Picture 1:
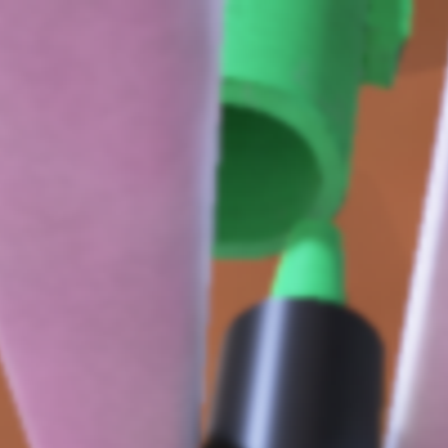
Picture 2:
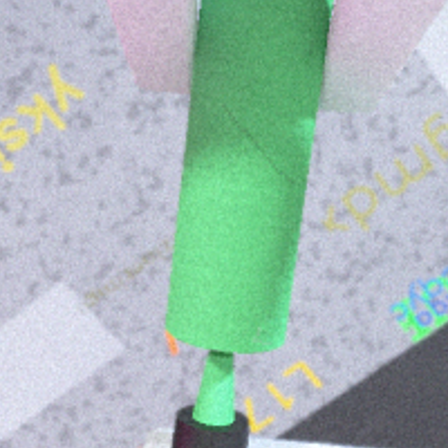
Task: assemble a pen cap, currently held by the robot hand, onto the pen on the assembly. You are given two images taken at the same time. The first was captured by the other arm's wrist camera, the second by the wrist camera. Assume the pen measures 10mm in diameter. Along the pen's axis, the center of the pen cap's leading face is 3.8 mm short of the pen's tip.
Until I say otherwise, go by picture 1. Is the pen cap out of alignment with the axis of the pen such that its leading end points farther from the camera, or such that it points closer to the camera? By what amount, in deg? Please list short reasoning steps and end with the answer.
Leading end at (227, 176)
10 mm back along its center line: (245, 47)
If it were straight, that would be at (245, 47)
The difference has a component of 0.0 px closer to the camera
At about 13.8 px/mm, that's 0.0 / 13.8 = 0.0 mm
Its rear end leans asin(0.0 / 10) = 0° that way
Answer: 0°
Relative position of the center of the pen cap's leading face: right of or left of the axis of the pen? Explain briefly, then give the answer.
Leading end at (227, 176), pen at (316, 238)
Gap along the axis ≈ 3.8 mm
Pushed straight on, it lands at (221, 228)
Its miss has a component of 95.7 px left
Scale that way ≈ 17.98 px/mm
Offset = 95.7 / 17.98 = 5.3 mm
Answer: left
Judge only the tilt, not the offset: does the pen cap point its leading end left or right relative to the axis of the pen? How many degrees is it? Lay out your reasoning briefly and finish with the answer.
Leading end at (227, 176)
10 mm back along its center line: (245, 47)
If it were straight, that would be at (245, 47)
The difference has a component of 0.5 px right
At about 17.23 px/mm, that's 0.5 / 17.23 = 0.0 mm
Its rear end leans asin(0.0 / 10) = 0° that way
Answer: 0°
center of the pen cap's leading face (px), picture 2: (224, 335)
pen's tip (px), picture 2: (221, 353)
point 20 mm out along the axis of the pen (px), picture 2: (242, 186)
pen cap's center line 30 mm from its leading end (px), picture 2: (258, 65)
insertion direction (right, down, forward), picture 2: [-0.10, 0.95, 0.31]
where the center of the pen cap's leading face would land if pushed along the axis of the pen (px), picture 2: (220, 367)
